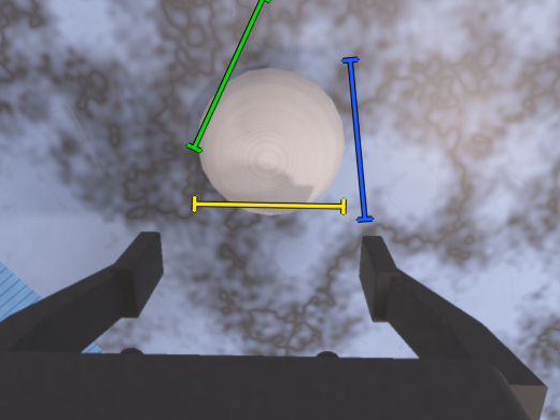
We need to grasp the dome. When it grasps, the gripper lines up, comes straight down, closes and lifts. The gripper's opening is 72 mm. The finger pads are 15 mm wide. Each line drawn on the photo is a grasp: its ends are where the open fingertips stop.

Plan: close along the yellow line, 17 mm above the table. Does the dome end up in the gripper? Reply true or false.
false
